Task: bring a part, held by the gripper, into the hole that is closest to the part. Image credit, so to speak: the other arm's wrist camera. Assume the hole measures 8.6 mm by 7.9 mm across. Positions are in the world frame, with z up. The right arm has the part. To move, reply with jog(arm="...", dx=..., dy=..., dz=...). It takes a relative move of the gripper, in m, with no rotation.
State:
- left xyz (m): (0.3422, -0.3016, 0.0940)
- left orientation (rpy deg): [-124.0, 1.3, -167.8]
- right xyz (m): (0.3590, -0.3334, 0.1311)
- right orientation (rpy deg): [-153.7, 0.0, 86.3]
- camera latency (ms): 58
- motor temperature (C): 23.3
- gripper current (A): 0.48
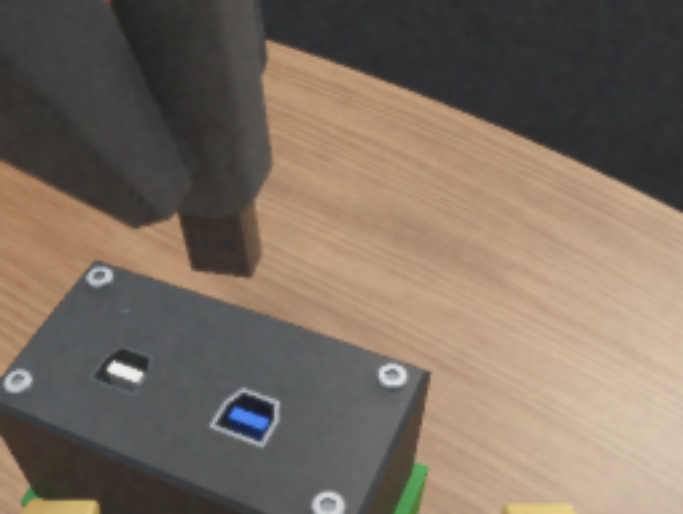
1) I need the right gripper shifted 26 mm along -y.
jog(arm="right", dx=0.0000, dy=-0.0260, dz=0.0000)
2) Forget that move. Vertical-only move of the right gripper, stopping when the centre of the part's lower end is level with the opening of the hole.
jog(arm="right", dx=0.0000, dy=0.0000, dz=-0.0389)
